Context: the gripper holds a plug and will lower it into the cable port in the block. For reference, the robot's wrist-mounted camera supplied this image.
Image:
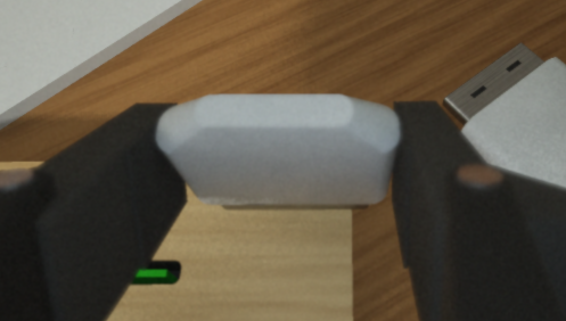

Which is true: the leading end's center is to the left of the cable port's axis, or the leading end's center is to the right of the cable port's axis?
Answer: Right

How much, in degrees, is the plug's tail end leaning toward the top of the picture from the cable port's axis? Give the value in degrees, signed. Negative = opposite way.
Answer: -2

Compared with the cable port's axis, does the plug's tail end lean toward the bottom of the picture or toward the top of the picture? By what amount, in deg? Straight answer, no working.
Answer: Down, 2°

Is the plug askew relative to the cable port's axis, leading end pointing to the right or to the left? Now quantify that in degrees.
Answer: Left, 1°

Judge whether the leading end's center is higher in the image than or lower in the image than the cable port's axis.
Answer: Higher

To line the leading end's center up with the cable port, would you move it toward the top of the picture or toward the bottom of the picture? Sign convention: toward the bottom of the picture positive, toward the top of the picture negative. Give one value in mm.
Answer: 13.7

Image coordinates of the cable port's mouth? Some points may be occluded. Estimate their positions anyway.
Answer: (105, 272)

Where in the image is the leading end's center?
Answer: (295, 199)

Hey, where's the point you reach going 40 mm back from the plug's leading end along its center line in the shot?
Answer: (274, 111)

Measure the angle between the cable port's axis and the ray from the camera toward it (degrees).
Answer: 27°

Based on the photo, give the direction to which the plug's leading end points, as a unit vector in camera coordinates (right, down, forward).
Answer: [0.00, 0.48, 0.87]

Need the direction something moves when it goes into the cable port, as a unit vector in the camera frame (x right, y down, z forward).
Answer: [0.01, 0.51, 0.86]

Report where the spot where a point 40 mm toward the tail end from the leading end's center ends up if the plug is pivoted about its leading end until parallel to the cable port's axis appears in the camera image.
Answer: (272, 103)

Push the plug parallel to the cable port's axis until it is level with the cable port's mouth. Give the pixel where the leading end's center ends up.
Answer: (298, 209)

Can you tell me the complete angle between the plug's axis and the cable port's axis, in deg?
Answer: 2°
